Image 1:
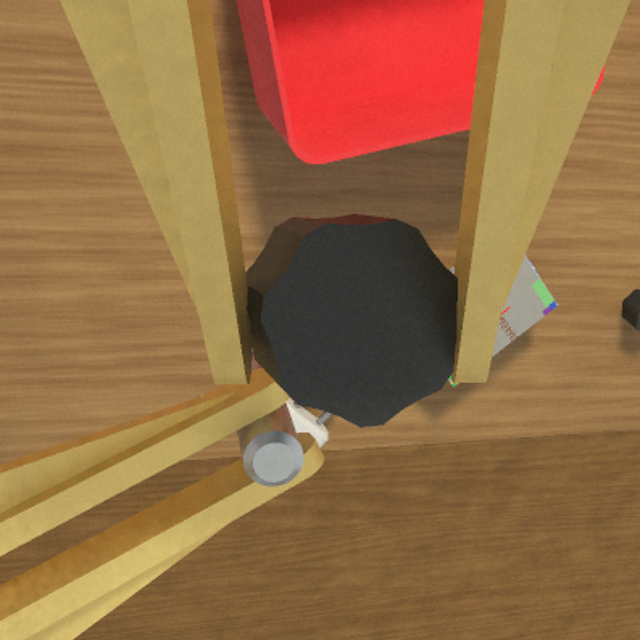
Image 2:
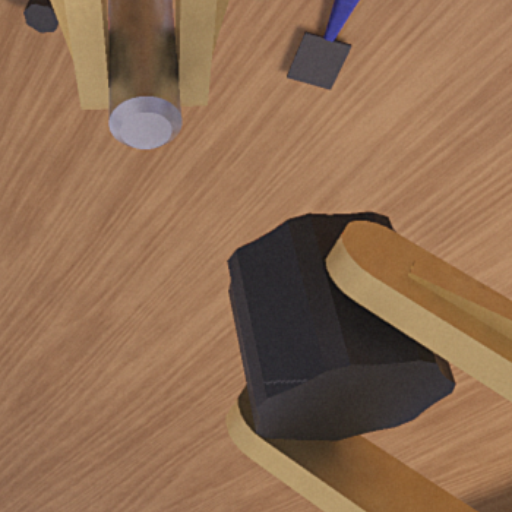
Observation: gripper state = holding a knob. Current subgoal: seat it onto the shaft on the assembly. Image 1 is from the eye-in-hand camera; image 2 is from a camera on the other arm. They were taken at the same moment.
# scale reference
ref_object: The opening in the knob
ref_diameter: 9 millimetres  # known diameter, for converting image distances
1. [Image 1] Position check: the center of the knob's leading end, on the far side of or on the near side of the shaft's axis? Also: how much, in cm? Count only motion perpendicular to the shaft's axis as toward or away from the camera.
near side, 2.1 cm
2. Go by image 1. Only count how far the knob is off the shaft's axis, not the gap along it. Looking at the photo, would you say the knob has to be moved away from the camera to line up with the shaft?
Yes
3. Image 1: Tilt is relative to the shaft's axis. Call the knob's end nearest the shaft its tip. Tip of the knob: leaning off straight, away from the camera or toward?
Away
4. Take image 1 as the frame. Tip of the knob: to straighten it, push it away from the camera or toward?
Toward
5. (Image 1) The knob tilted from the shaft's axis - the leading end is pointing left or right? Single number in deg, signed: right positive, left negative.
-6
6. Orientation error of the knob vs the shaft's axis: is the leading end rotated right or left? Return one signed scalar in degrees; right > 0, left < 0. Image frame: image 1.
-6
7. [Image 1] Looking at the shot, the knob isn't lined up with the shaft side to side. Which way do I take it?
Left
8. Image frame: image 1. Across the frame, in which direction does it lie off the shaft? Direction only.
right
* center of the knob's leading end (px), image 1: (328, 303)
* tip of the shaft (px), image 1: (274, 462)
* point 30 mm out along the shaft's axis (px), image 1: (301, 562)
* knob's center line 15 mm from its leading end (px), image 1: (357, 318)
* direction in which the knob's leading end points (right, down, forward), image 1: [-0.29, -0.23, 0.93]
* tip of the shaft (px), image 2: (146, 131)
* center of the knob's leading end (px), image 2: (314, 260)
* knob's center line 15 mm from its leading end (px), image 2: (344, 371)
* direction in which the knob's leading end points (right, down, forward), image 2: [-0.14, -0.80, 0.58]
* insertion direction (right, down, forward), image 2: [-0.05, -0.74, 0.67]
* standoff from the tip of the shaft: 0.8 cm
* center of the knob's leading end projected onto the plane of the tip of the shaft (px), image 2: (304, 210)
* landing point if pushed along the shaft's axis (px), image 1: (319, 289)
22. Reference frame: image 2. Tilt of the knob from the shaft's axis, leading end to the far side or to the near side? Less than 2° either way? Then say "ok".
near side
